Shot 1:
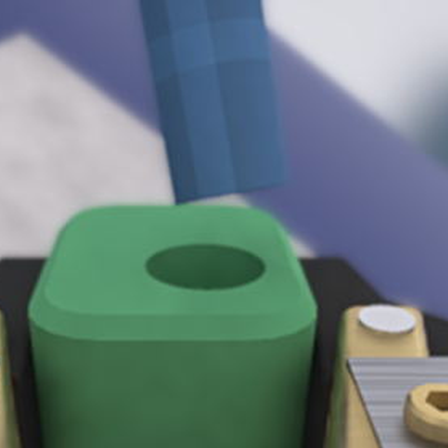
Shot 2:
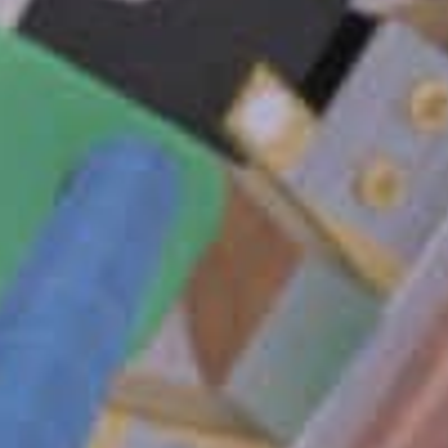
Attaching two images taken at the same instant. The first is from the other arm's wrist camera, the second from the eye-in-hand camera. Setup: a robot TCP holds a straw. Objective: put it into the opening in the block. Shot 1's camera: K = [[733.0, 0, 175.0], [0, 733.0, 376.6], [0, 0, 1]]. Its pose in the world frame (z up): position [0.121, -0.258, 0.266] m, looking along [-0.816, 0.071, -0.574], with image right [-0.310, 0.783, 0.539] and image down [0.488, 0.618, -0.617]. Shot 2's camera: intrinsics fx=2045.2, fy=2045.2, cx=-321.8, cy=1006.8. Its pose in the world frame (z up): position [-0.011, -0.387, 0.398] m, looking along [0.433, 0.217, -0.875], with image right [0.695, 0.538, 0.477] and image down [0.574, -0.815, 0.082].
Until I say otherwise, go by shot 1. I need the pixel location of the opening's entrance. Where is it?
[205, 265]
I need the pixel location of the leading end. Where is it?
[231, 194]
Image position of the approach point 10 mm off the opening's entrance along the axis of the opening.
[208, 153]
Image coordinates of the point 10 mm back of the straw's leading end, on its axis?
[212, 75]
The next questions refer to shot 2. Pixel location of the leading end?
[126, 194]
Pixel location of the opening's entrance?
[107, 210]
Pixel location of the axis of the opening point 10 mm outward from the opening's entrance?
[136, 231]
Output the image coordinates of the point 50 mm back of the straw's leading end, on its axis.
[59, 329]
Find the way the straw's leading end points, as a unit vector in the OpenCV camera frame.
[0.28, -0.52, 0.81]
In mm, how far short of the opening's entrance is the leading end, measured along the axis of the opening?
6.1 mm
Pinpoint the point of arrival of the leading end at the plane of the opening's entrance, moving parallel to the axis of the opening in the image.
[109, 182]
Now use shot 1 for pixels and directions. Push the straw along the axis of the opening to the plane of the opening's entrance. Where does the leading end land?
[228, 259]
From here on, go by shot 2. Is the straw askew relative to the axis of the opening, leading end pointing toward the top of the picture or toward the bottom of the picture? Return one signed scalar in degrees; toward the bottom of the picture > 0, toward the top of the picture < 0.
-1
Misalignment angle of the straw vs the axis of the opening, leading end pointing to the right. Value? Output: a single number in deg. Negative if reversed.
+21
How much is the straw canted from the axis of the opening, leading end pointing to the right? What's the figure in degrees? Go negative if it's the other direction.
+21
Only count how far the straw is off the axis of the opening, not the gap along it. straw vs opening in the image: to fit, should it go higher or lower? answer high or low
low
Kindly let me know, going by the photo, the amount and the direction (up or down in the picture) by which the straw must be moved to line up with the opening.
Down, 2.6 mm
